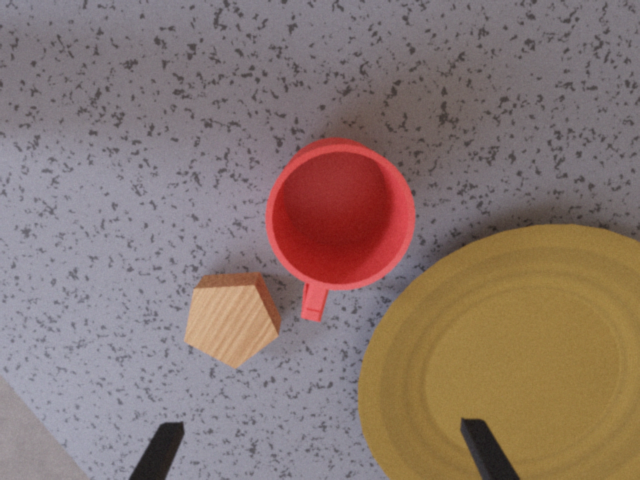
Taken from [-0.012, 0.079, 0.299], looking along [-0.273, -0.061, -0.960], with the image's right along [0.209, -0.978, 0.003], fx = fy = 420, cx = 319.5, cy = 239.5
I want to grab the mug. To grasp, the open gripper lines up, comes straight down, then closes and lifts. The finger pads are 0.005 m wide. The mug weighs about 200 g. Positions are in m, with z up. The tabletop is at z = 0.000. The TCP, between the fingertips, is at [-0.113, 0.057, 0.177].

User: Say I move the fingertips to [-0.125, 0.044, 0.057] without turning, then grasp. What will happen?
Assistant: It's held firmly, and lifts cleanly.

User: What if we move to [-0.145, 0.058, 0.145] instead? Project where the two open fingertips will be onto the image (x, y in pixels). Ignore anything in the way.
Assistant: [194, 435] and [411, 433]

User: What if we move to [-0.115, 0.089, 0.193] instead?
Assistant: [62, 454] and [375, 450]

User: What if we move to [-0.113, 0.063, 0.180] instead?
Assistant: [162, 431] and [446, 427]
